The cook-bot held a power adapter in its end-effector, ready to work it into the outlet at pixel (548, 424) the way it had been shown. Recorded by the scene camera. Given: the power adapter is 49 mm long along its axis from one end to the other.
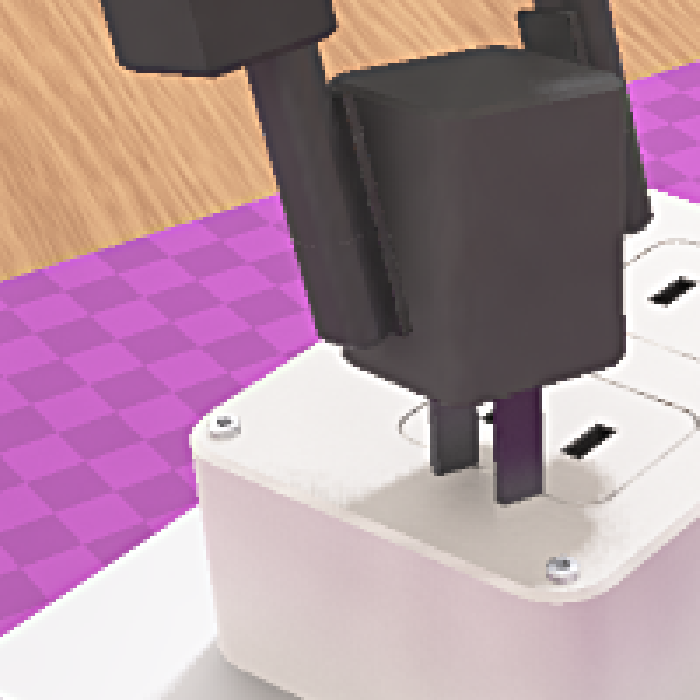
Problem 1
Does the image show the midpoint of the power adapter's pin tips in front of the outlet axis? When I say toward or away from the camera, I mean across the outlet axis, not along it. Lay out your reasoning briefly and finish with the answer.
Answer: Lower end at (487, 484), outlet at (548, 424)
Gap along the axis ≈ 1.6 mm
Pushed straight in, it lands at (488, 495)
Its miss has a component of 68.4 px toward the viewer
Scale that way ≈ 4.47 px/mm
Offset = 68.4 / 4.47 = 15.3 mm
Answer: Yes
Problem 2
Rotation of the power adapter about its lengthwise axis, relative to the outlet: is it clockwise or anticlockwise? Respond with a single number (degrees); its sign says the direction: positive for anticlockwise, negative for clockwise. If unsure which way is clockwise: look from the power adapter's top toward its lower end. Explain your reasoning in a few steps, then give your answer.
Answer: Across its lower end, its midline runs from (467, 491) to (508, 478)
Matched to the outlet, that would run from (471, 492) to (504, 477)
So it's rolled about 14° clockwise
Answer: -14
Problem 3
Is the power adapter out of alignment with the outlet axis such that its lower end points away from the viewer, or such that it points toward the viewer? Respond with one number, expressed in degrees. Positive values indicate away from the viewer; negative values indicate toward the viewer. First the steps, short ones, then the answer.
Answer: Lower end at (487, 484)
30 mm back along its center line: (480, 243)
If it were straight, that would be at (476, 264)
The difference has a component of 26.8 px away from the viewer
At about 4.26 px/mm, that's 26.8 / 4.26 = 6.3 mm
Its top leans asin(6.3 / 30) = 12° that way, so its lower end points toward the viewer
Answer: -12
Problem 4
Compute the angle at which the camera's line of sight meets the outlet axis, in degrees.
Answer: 57
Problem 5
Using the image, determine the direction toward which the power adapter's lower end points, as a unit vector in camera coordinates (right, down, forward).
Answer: [0.00, 0.90, 0.44]
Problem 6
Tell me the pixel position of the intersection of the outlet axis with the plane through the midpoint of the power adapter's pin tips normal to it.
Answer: (548, 414)
